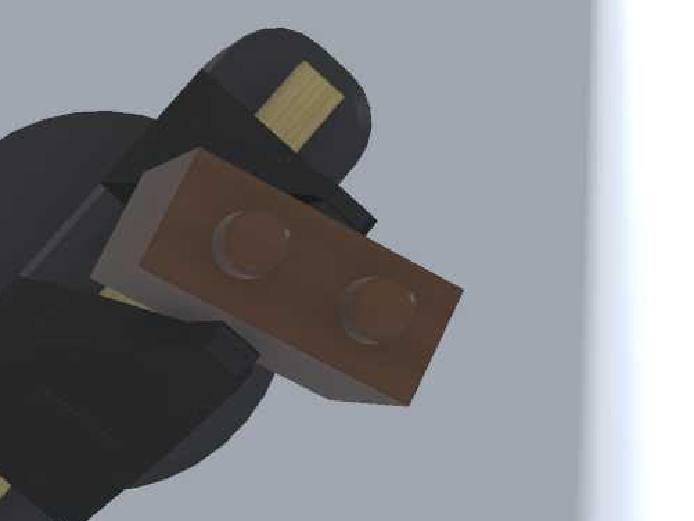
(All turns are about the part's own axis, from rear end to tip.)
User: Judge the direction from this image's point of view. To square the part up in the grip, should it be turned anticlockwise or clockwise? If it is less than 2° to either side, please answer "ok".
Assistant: Clockwise
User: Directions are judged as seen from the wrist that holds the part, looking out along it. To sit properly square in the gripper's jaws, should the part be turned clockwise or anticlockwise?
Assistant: Anticlockwise
